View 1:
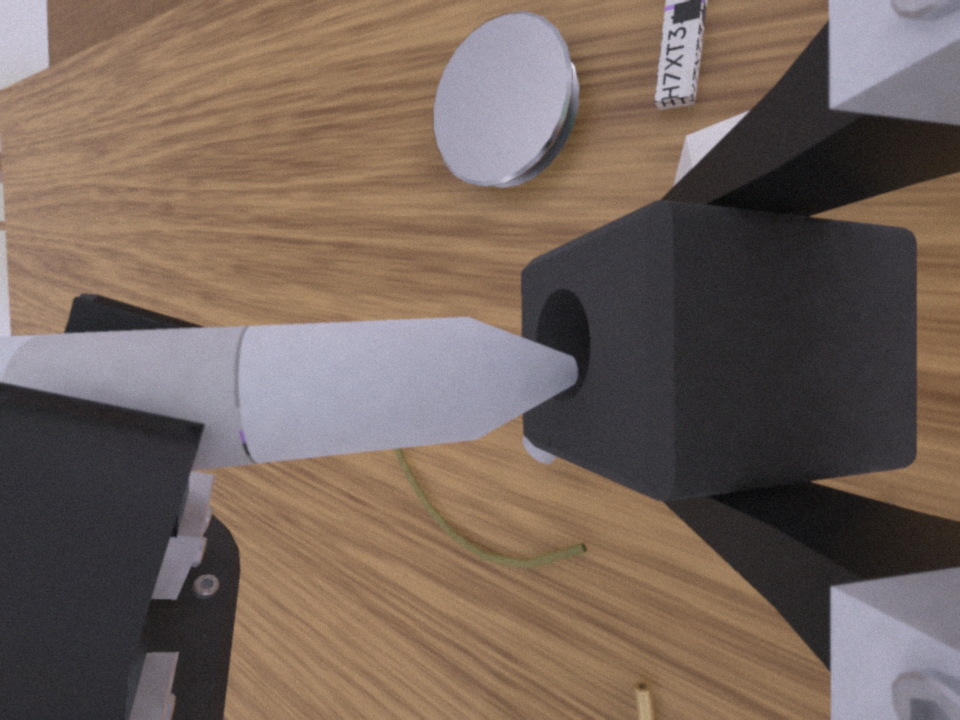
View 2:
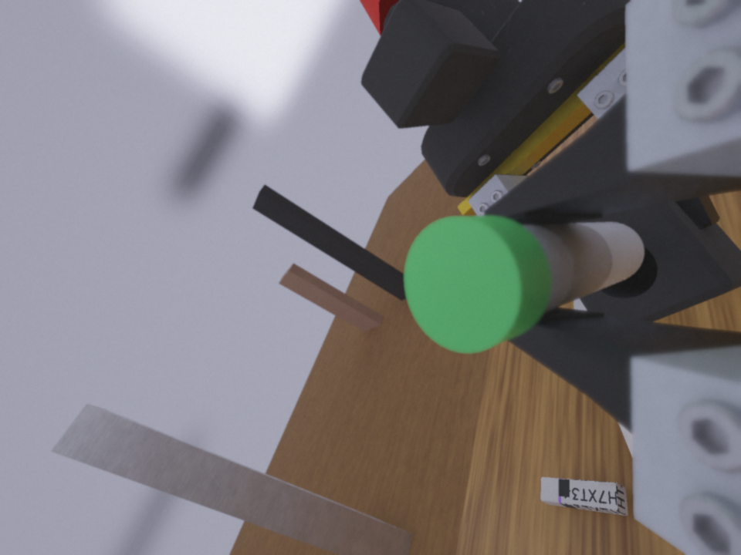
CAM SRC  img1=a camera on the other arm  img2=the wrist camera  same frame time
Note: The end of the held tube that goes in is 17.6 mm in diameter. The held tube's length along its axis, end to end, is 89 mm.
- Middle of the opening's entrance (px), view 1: [560, 345]
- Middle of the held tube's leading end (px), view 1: [571, 370]
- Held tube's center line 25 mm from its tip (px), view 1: [405, 382]
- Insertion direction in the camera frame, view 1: [0.95, -0.02, 0.31]
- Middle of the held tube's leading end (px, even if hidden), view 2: [622, 249]
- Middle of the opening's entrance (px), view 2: [621, 269]
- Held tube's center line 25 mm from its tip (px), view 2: [595, 255]
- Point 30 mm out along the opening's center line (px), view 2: [578, 276]
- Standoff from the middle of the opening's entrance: 1.0 mm
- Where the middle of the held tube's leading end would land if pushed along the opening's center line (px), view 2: [623, 249]
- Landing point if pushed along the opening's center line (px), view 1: [576, 370]

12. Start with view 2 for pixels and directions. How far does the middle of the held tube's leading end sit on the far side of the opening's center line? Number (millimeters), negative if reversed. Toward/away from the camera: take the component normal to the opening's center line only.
-1.2

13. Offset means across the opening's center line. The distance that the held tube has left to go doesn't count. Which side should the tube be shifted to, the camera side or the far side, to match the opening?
The far side, 1.2 mm.

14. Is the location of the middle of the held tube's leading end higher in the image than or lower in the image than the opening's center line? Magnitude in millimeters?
6.4 mm higher

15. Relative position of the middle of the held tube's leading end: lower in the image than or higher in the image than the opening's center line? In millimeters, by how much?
6.4 mm higher

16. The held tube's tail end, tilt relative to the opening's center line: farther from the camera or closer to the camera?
Closer

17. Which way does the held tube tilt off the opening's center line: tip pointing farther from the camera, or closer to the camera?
Farther

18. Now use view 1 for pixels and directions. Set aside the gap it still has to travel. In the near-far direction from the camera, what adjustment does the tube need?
Move it farther from the camera.

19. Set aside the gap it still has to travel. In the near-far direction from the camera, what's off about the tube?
It's too near the camera.
